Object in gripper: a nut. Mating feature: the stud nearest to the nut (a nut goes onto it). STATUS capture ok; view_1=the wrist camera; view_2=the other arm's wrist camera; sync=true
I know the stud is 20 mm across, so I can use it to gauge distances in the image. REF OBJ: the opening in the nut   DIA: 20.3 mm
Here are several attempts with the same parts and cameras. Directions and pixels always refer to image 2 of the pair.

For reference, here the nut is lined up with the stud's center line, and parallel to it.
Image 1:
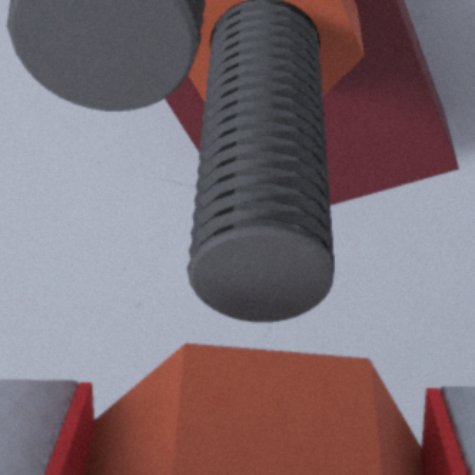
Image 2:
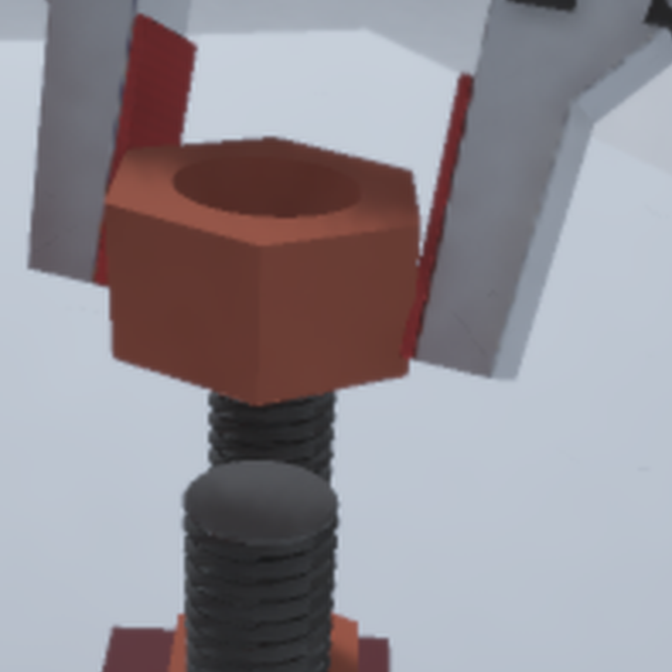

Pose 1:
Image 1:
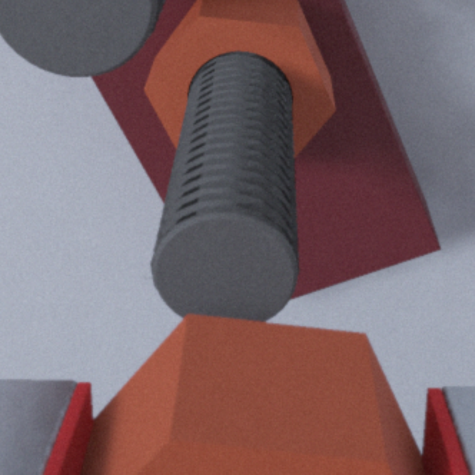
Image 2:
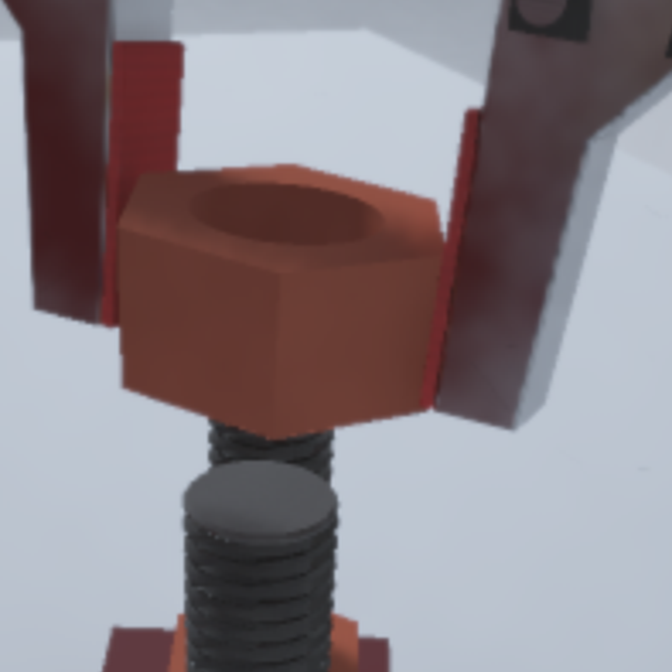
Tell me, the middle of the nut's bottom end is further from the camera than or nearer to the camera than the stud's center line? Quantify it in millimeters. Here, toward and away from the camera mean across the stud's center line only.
Nearer, 7 mm
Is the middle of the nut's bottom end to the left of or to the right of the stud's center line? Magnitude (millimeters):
Right, 2 mm

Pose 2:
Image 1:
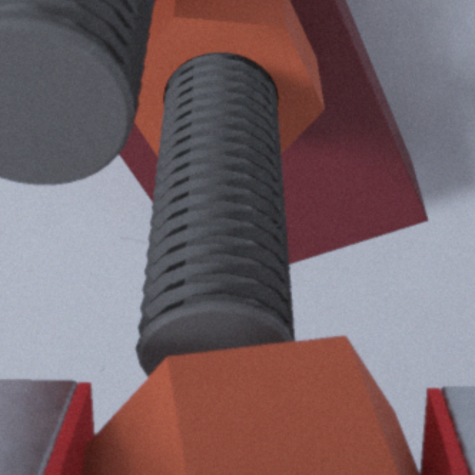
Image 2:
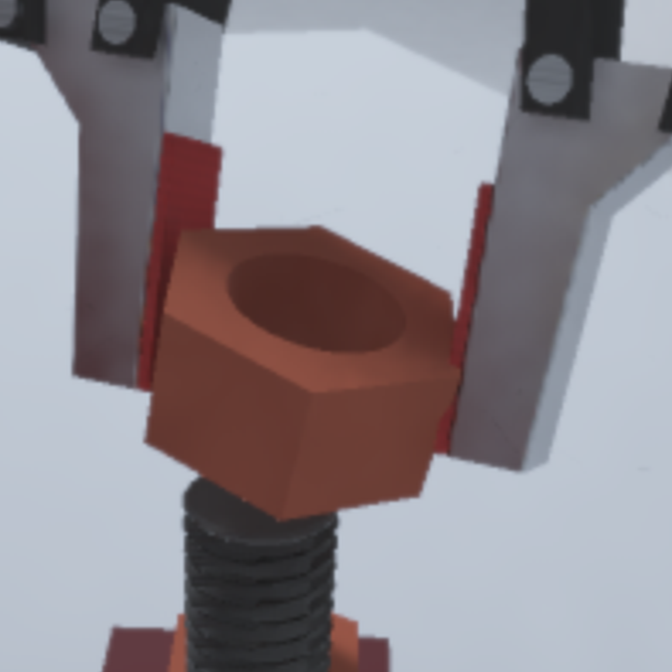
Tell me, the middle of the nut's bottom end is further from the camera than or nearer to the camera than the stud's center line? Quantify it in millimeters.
Nearer, 1 mm
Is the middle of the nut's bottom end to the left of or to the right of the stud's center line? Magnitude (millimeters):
Right, 3 mm

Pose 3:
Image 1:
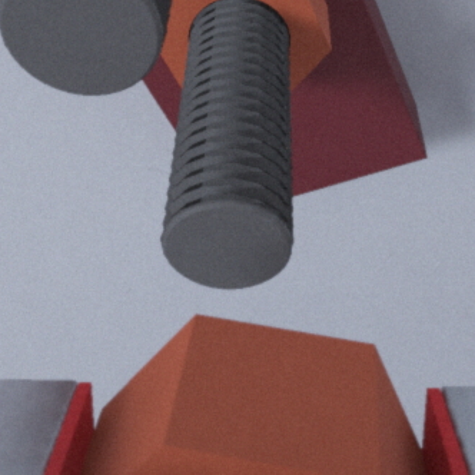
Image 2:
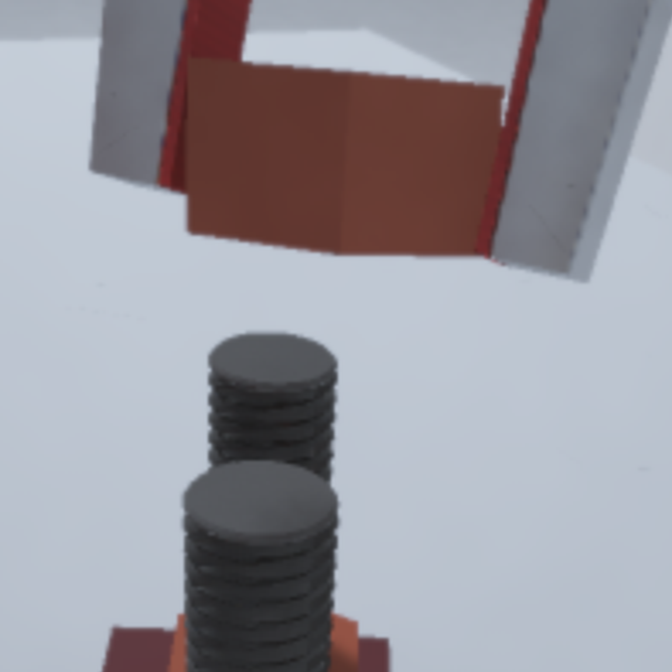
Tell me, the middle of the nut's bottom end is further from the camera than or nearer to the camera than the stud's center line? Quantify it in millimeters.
Further, 3 mm
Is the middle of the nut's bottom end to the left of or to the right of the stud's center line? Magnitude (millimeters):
Right, 8 mm

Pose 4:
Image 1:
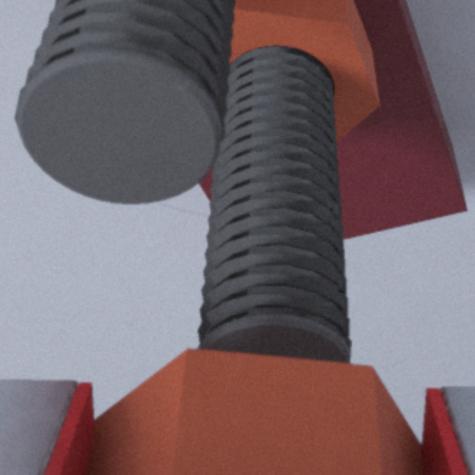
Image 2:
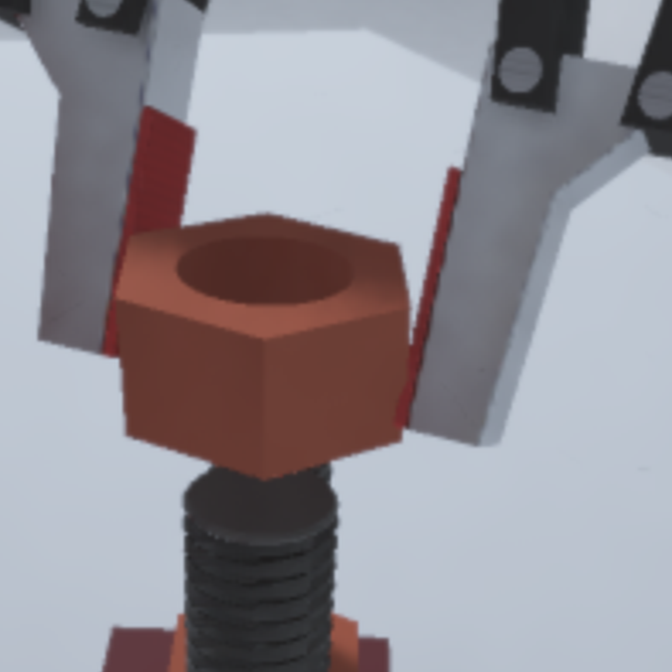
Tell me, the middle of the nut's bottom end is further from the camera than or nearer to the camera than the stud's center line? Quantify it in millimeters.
Further, 4 mm
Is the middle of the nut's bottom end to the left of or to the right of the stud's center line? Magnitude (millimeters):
0 mm

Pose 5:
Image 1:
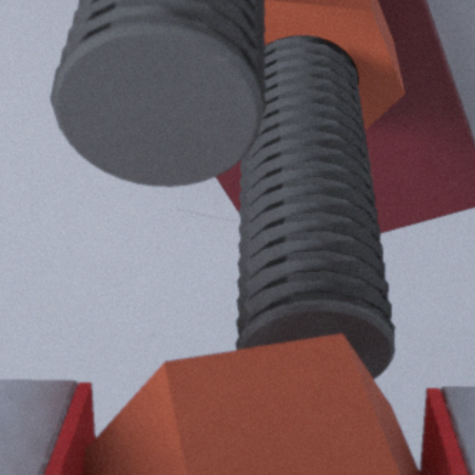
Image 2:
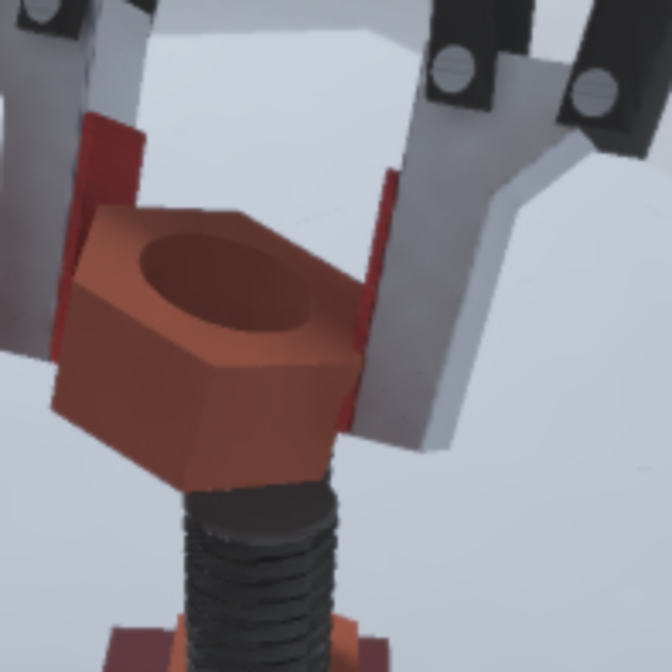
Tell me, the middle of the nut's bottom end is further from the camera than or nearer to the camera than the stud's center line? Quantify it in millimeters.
Further, 4 mm
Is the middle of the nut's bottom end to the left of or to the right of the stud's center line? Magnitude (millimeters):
Left, 8 mm
